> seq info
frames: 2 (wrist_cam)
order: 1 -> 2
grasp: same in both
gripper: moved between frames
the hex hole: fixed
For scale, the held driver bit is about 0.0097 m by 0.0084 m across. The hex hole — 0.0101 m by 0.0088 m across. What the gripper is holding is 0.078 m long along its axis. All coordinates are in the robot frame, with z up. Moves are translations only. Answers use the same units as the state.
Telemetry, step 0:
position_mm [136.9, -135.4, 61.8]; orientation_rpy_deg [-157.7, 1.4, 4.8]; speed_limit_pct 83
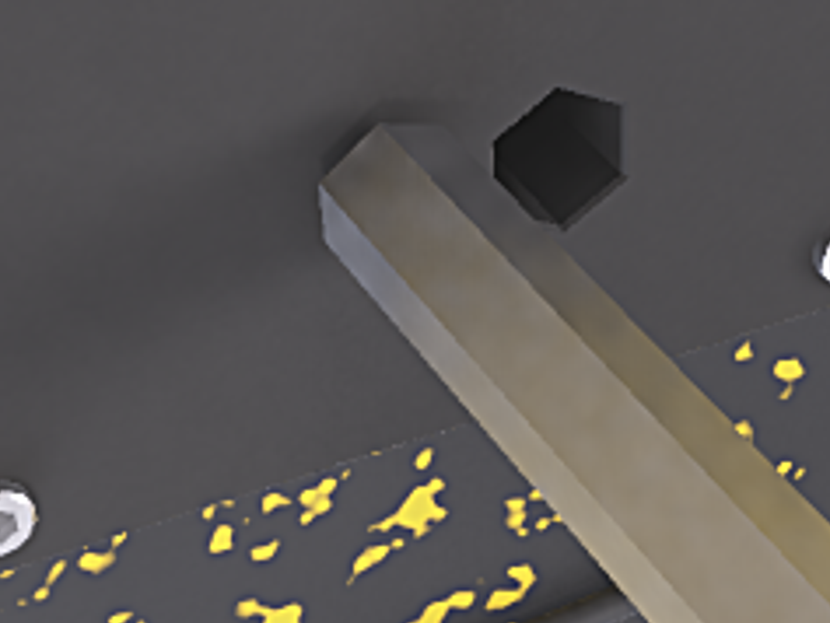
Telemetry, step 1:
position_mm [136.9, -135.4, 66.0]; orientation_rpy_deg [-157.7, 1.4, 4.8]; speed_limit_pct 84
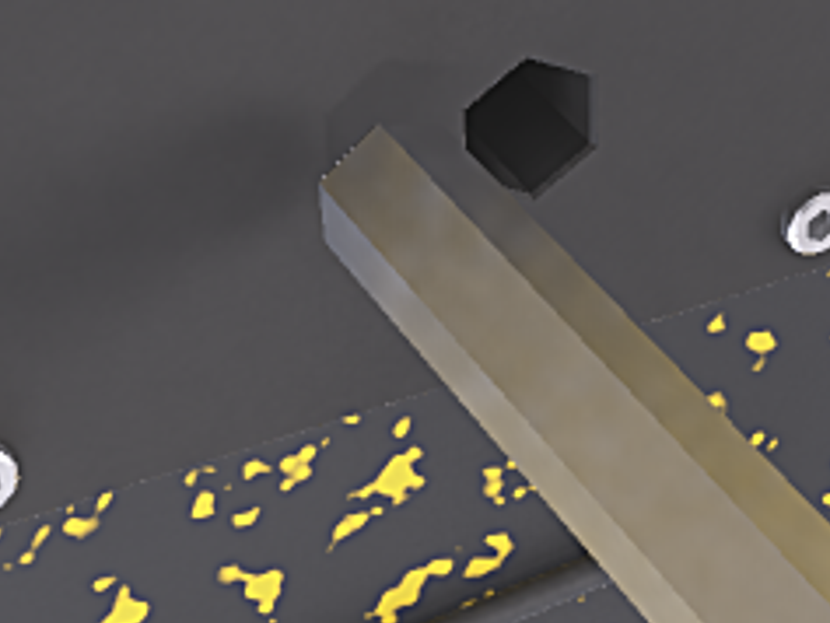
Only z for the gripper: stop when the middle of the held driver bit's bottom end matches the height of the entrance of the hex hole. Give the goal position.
[136.9, -135.4, 60.8]
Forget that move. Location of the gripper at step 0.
[136.9, -135.4, 61.8]
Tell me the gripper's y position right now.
-135.4
